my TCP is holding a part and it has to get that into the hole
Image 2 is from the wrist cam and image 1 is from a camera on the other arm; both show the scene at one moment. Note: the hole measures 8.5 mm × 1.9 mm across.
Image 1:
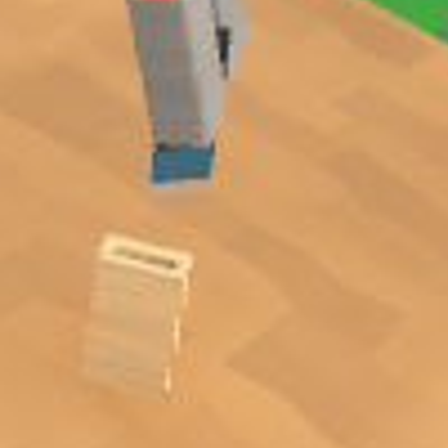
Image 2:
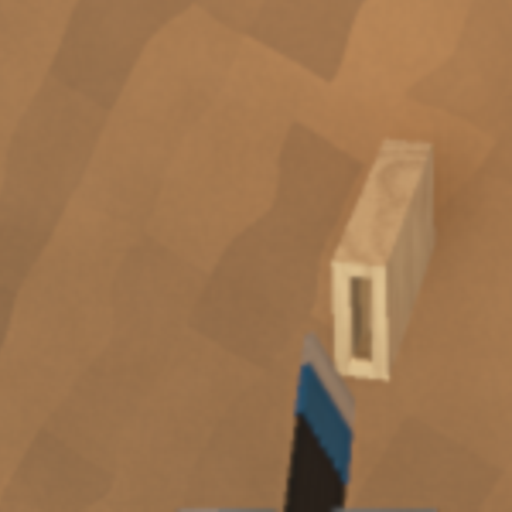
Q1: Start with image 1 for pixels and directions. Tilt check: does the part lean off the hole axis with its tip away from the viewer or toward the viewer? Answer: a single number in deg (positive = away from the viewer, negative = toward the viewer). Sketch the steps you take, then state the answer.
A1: If it were straight, the part would be seen about 51° from end-on
It's seen about 41° from end-on
Its back end leans 51 - 41 = 10° toward the viewer, so its tip points away from the viewer
Final answer: +10

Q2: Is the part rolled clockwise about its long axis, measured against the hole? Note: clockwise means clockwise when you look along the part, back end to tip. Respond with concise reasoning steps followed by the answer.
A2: Across its tip, its midline runs from [148, 201] to [206, 195]
Matched to the hole, that would run from [148, 191] to [206, 206]
So it's rolled about 26° anticlockwise
Final answer: No

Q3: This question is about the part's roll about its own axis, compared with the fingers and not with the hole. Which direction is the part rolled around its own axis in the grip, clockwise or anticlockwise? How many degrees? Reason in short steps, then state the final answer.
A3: Across its tip, its midline runs from [148, 201] to [206, 195]
Square in the fingers, that would run from [148, 191] to [206, 206]
So it's rolled about 26° anticlockwise
Final answer: Anticlockwise, 26 deg

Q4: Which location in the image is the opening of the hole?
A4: [145, 256]

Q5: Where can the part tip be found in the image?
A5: [177, 198]

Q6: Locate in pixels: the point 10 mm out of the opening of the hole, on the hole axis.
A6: [155, 197]

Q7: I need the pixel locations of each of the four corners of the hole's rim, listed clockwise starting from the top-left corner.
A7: [116, 243], [179, 260], [176, 268], [112, 252]

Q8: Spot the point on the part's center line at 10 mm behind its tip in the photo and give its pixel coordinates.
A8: [184, 146]

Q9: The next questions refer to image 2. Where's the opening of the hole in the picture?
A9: [360, 321]

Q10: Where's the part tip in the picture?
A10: [330, 368]

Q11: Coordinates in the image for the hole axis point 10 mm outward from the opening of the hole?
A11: [332, 392]

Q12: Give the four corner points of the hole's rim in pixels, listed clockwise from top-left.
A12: [348, 278], [368, 280], [371, 363], [351, 361]

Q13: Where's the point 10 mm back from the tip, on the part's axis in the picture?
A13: [321, 450]

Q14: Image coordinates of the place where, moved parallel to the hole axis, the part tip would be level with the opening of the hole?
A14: [359, 293]

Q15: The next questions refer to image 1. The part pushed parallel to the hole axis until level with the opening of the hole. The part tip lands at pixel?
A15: [166, 261]
